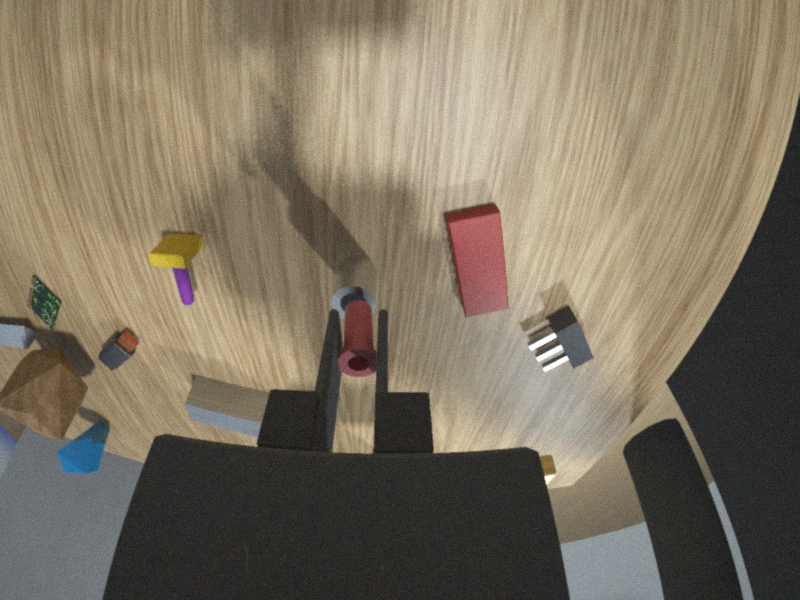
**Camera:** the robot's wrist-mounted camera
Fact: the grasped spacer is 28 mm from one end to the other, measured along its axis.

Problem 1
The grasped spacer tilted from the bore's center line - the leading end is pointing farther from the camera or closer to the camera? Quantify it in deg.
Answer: 0 degrees

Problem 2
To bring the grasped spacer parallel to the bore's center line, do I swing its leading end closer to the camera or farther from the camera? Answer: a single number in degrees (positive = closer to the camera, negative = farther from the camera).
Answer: 0

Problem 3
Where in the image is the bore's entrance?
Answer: [353, 304]

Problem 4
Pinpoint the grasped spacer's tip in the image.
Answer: [358, 311]

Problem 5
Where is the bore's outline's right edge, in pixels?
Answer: [367, 305]

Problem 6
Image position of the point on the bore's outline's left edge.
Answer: [339, 302]

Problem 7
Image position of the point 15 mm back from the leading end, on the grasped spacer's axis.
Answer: [358, 337]

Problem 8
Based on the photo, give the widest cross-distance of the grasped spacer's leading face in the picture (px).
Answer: 27

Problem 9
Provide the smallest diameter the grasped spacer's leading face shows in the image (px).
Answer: 20

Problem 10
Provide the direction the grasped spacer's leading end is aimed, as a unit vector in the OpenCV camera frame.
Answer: [-0.07, -0.63, 0.78]

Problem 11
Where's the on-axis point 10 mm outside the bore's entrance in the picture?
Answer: [351, 320]

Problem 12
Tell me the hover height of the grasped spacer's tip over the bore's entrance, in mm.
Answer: 4.3

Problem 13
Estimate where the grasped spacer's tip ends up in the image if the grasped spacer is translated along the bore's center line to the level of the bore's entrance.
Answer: [359, 304]
